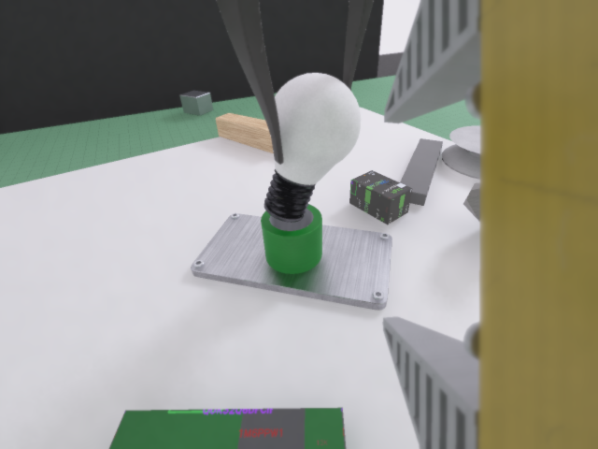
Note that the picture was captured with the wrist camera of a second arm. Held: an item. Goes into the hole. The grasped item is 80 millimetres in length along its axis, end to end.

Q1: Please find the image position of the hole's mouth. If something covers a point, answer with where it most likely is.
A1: (291, 217)
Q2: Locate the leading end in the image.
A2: (283, 211)
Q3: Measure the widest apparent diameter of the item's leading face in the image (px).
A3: 39
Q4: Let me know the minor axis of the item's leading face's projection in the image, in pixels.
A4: 19
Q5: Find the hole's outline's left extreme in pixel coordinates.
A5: (269, 219)
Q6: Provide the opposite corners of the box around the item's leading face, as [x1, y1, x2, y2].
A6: [264, 200, 301, 222]
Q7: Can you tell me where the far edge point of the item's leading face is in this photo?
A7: (282, 201)
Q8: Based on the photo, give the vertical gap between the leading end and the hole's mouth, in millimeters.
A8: 7
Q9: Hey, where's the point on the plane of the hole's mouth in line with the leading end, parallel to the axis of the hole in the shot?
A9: (284, 219)
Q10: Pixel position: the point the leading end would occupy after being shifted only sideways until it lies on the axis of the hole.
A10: (290, 208)
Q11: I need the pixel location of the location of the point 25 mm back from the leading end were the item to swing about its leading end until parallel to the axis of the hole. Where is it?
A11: (280, 174)
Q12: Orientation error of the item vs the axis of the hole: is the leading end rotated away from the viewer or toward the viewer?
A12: toward
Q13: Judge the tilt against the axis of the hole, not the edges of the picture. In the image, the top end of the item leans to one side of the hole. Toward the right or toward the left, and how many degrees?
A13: Toward the right, 21°
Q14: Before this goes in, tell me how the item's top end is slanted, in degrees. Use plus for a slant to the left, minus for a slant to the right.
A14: -21°
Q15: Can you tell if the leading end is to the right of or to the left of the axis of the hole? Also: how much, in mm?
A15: 5 mm left
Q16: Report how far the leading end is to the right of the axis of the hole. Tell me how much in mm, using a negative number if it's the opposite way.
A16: -5
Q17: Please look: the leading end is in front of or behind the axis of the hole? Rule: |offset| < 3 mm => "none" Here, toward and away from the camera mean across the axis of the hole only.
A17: none
